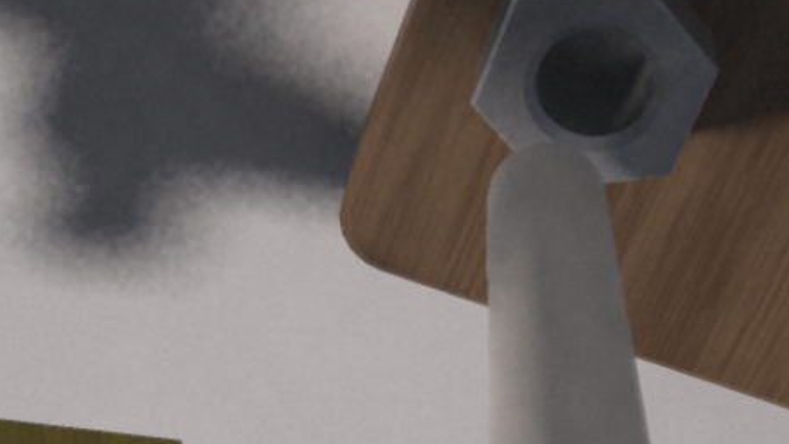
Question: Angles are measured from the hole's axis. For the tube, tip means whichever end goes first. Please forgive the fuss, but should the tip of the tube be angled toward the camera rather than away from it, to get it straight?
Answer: Yes

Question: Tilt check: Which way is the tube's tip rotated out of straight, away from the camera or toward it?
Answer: The tip is rotated 7° away from the camera.

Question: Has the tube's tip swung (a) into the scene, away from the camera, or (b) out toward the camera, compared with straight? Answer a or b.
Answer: a

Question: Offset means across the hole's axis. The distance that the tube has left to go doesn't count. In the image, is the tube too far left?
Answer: Yes

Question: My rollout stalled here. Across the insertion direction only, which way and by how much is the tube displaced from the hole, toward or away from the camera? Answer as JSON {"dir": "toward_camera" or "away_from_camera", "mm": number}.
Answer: {"dir": "away_from_camera", "mm": 6.7}

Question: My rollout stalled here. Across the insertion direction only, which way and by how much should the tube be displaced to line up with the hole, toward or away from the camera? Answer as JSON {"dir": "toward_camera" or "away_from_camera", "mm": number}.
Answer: {"dir": "toward_camera", "mm": 6.7}

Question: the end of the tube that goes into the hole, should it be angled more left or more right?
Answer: right

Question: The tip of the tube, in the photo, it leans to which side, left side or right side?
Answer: left

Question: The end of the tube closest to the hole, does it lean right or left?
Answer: It leans left.
